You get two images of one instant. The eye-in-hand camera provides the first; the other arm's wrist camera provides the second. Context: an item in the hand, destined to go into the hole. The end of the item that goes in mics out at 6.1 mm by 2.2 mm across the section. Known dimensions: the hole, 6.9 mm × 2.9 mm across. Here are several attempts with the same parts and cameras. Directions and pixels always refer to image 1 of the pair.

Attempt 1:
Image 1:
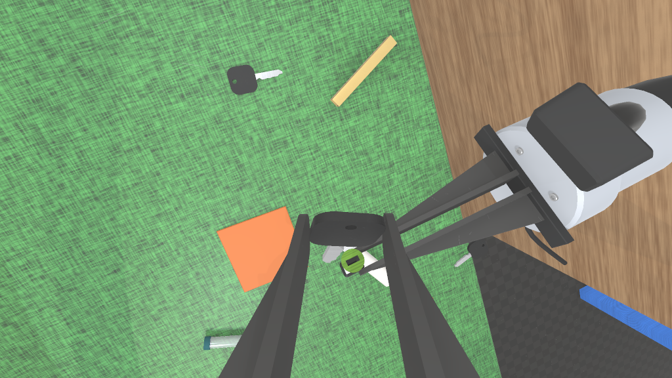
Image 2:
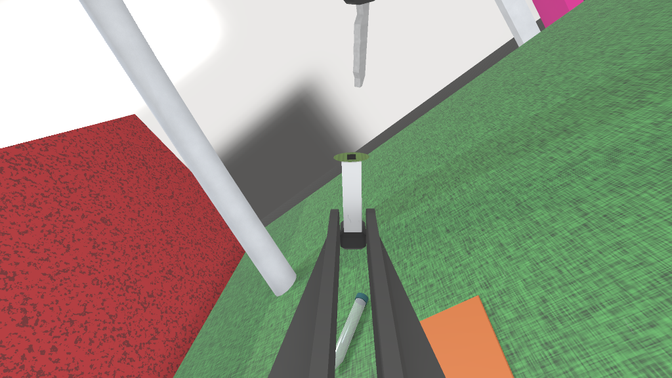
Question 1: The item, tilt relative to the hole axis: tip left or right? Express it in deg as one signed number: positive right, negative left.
-13
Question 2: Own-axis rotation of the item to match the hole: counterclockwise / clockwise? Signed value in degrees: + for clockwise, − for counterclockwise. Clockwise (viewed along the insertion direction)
-25
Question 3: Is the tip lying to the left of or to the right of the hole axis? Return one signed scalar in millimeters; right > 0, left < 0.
-11
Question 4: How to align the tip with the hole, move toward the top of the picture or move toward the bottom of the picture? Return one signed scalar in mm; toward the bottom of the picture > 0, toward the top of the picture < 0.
-2
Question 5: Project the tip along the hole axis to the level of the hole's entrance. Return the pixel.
x=330, y=265
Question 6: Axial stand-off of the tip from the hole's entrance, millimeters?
22 mm

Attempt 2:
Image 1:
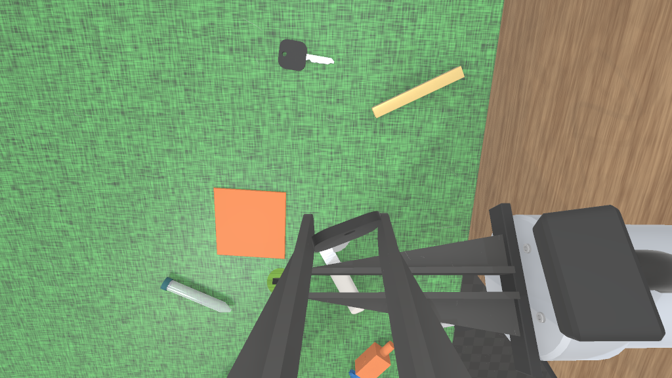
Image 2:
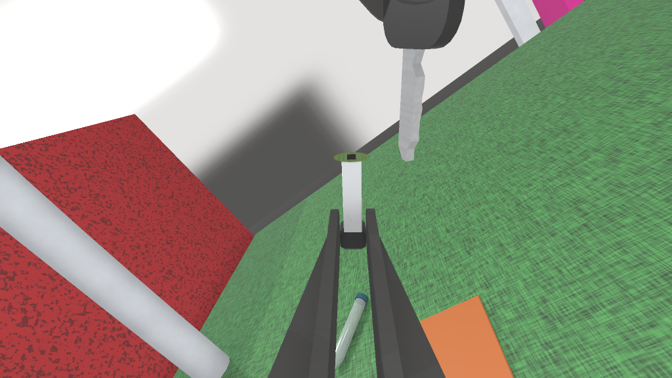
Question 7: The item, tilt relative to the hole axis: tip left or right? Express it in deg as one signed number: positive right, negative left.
-5
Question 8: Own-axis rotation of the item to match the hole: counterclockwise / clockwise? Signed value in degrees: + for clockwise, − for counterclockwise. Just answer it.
21
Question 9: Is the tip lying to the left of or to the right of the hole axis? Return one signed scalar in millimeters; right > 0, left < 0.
28
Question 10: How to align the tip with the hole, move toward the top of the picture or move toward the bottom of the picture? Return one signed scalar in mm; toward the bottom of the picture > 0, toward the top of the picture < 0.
14
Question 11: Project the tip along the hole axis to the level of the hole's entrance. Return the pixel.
x=339, y=250
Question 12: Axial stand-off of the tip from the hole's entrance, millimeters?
7 mm

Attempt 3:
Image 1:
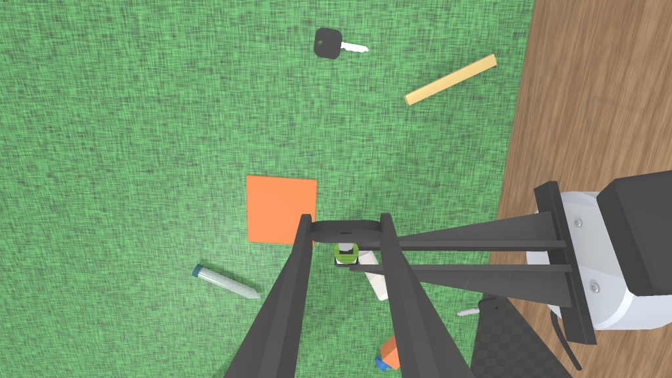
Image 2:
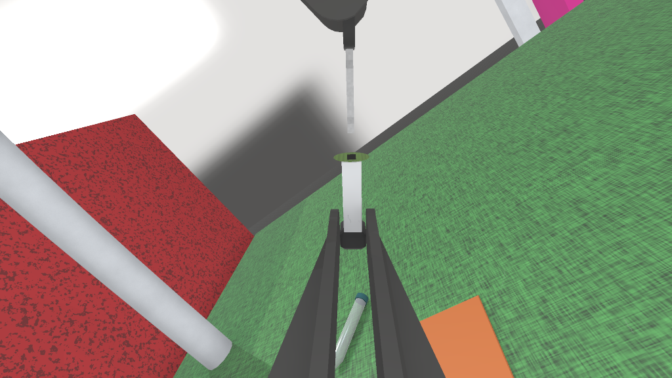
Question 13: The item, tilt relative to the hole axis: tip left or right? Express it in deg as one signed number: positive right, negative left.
0
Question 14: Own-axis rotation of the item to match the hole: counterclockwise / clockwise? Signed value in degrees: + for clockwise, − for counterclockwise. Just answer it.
0
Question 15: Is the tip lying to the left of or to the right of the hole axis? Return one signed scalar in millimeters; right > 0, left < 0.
0
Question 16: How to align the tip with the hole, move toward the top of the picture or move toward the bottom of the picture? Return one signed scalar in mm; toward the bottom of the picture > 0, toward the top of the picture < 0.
0
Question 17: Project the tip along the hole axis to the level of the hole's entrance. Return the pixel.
x=346, y=251
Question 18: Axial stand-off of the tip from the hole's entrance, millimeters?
8 mm
